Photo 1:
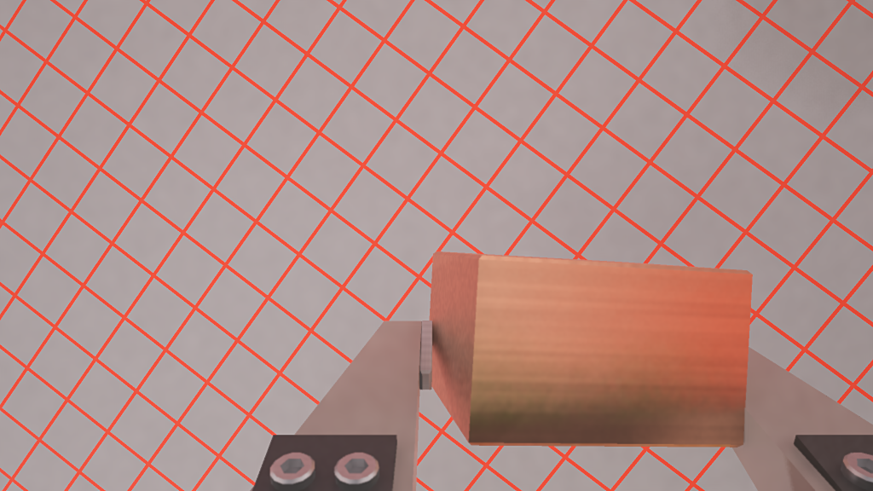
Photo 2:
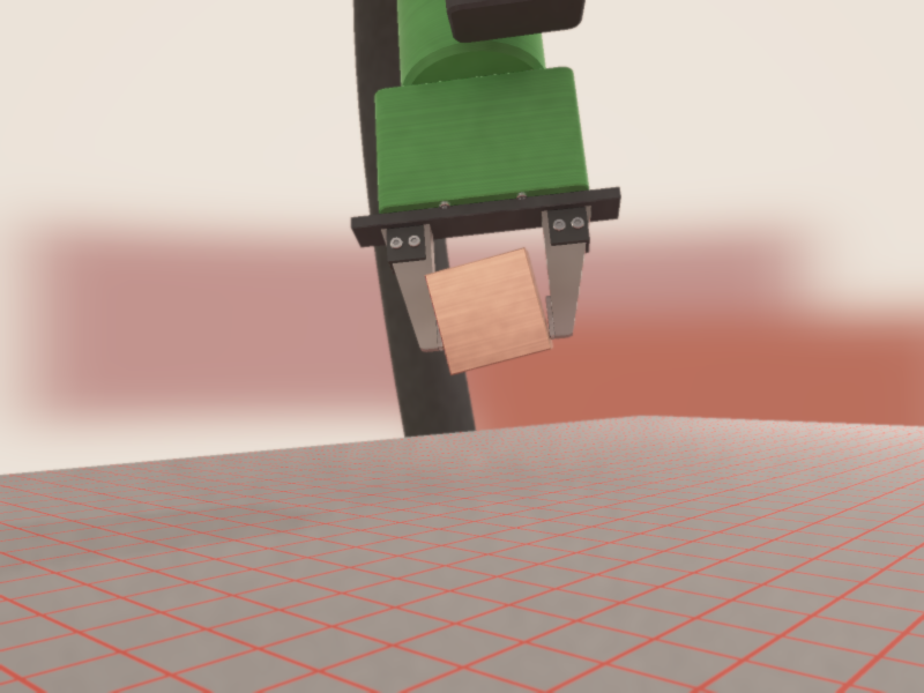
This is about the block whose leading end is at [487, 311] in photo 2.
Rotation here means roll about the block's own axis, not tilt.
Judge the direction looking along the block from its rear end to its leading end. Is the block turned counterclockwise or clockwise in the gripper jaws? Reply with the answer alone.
clockwise
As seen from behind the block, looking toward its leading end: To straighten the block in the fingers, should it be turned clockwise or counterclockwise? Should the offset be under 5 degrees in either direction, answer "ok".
counterclockwise
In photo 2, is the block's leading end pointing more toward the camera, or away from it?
toward
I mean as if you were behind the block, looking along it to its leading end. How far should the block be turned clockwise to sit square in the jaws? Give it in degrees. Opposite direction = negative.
-9.1
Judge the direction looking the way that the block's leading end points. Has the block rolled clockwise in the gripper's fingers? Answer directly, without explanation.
yes
